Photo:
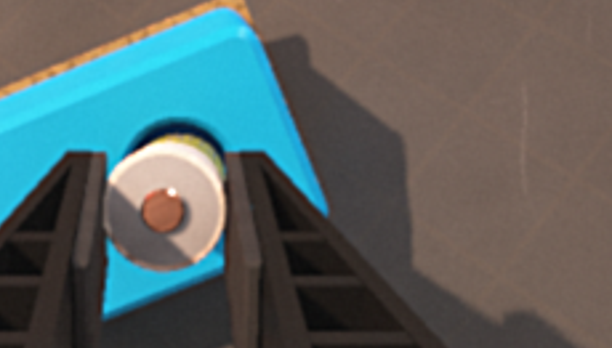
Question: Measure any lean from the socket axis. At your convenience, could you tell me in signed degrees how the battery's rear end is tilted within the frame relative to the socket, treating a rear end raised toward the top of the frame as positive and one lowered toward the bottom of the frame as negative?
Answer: +9°
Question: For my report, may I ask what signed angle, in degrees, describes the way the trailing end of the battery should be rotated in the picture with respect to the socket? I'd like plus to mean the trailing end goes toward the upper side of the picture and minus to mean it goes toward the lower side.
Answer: -9°
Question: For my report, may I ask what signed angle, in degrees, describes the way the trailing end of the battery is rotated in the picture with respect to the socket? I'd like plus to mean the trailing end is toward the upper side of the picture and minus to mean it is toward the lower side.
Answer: +9°
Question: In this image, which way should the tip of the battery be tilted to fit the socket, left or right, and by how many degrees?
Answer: Left, 3 degrees
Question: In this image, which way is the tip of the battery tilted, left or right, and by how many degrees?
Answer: Right, 3 degrees
